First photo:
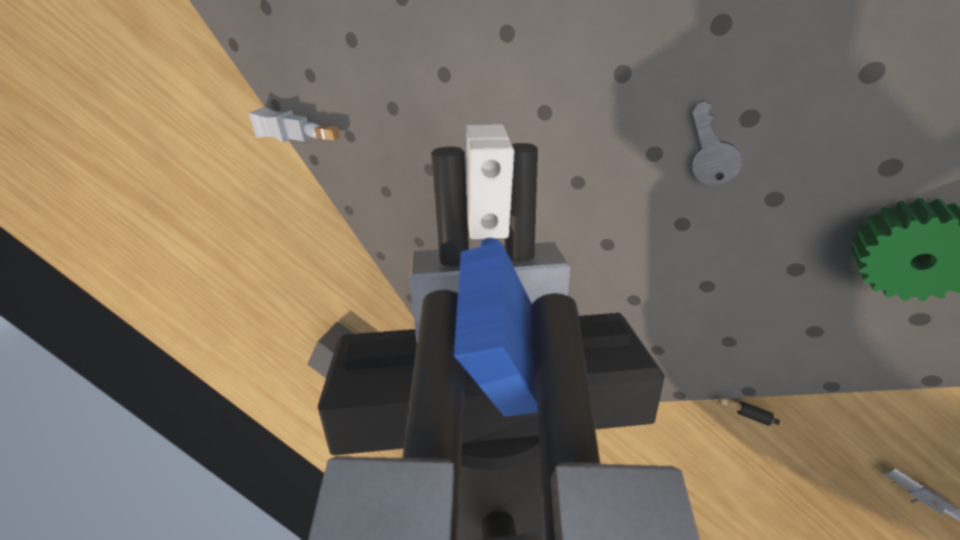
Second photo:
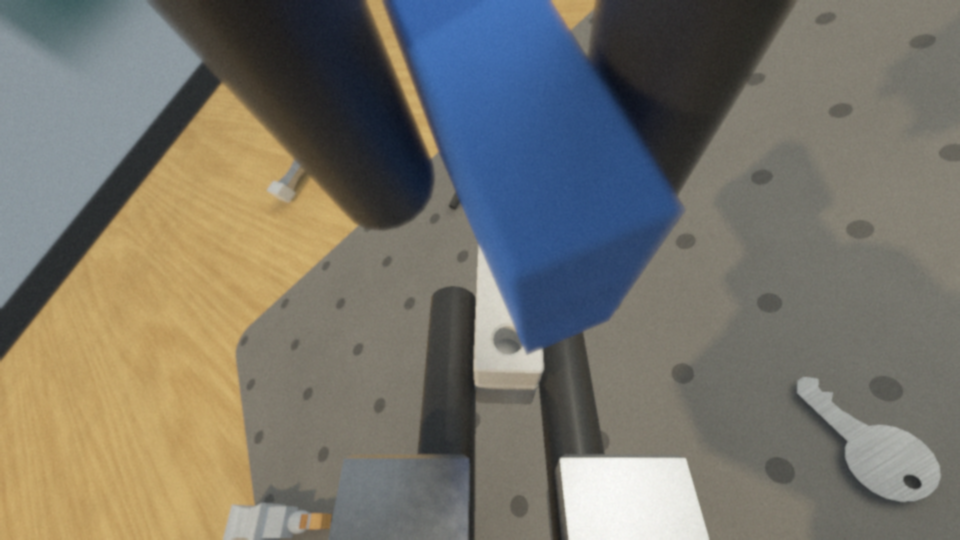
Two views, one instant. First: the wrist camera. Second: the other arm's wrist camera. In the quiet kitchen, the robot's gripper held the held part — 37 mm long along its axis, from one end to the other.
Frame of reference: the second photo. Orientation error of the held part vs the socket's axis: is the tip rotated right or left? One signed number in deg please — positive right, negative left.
5
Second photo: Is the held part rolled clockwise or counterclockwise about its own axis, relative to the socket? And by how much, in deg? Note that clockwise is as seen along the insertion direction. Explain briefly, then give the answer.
Across its tip, its midline runs from (501,253) to (533,240)
Matched to the socket, that would run from (500,247) to (534,246)
So it's rolled about 23° counterclockwise
Final answer: Counterclockwise, 23 deg
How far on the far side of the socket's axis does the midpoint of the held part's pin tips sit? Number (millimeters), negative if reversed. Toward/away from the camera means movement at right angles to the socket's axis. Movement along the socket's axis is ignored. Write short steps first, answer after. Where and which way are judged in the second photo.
The second photo: tip at (517,247), socket at (508,297)
The first photo: tip at (501,264), socket at (490,196)
Let g be the gap along the axis, d the offset away from the second photo's camera, and s the offset to the right in the second photo
s ≈ 0.6 mm
In the second photo it looks 7.3 mm out along the axis: 0.48 g + 0.88 d - 0.01 s = 7.3
In the first photo it looks 18.6 mm out along the axis: 0.46 g - 0.83 d + 0.31 s = 18.6
Solving: g = 27.7 mm, d = -6.8 mm
Final answer: -6.8
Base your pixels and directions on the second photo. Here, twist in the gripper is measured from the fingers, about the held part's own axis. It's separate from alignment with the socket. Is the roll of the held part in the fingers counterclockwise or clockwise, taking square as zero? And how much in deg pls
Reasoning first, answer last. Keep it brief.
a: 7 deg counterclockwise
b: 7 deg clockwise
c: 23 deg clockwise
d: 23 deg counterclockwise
Across its tip, its midline runs from (501,253) to (533,240)
Square in the fingers, that would run from (500,247) to (534,246)
So it's rolled about 23° counterclockwise
Final answer: d
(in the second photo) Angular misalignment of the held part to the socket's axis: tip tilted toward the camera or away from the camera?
Away
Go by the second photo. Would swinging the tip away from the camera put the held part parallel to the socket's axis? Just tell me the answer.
No
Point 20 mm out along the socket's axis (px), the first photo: (499,229)
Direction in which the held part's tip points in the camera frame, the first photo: [0.02, -0.76, 0.66]
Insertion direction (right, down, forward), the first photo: [-0.10, -0.59, 0.80]
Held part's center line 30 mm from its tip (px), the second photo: (500,110)
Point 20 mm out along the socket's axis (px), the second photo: (514,240)
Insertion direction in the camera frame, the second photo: [0.01, 0.53, 0.85]
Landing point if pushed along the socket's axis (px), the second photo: (508,327)
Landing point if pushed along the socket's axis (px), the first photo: (490,215)
